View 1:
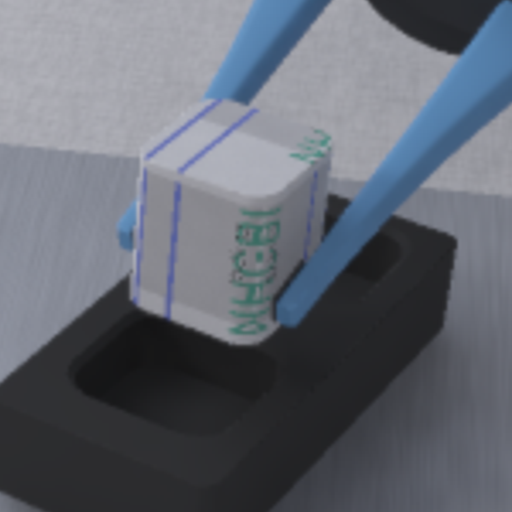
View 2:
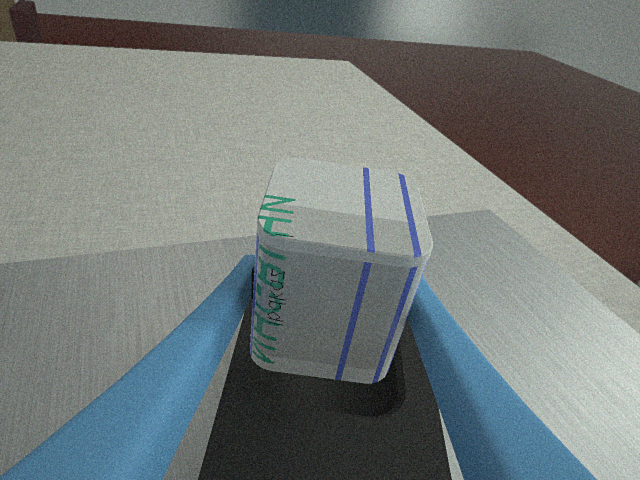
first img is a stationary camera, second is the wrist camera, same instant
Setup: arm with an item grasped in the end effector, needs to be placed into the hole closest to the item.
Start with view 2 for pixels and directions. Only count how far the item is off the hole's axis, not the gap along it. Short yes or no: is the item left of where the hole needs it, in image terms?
Yes
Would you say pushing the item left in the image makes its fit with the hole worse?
Yes
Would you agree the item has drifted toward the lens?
Yes
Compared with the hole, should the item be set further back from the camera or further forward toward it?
Further back
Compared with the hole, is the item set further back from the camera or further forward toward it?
Further forward
